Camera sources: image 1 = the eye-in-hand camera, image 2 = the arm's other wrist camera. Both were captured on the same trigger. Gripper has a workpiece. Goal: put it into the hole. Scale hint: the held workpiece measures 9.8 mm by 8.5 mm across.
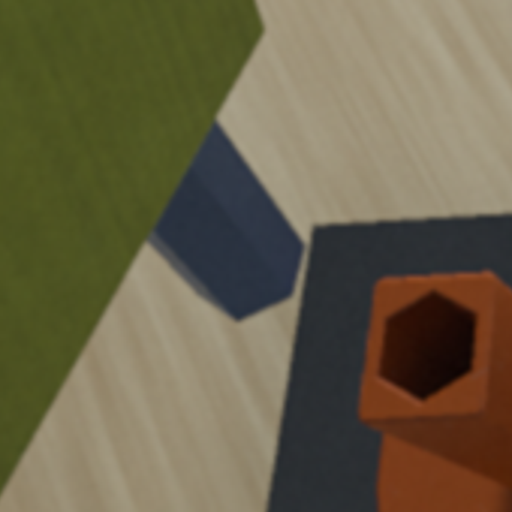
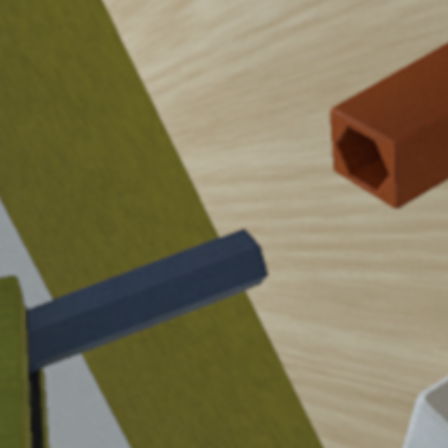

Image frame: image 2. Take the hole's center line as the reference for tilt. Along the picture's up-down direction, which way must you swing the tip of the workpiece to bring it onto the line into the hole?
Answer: Upward

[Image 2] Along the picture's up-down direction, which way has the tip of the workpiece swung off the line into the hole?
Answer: Downward
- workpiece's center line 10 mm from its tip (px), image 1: [214, 223]
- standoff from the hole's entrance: 19 mm
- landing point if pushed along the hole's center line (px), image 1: [334, 319]
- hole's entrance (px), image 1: [427, 345]
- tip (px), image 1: [252, 270]
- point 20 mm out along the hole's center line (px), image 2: [253, 222]
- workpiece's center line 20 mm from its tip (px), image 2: [137, 300]

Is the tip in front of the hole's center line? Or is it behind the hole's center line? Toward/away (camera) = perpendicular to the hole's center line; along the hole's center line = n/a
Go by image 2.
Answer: behind

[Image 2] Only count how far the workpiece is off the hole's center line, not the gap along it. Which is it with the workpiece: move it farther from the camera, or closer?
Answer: Move it closer to the camera, 10 mm.
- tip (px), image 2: [252, 256]
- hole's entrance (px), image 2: [362, 159]
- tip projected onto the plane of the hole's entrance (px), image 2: [349, 200]
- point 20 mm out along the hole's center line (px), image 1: [352, 296]

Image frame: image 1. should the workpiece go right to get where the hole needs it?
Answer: yes

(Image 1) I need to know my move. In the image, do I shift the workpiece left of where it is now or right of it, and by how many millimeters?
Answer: Right of it, 10 mm
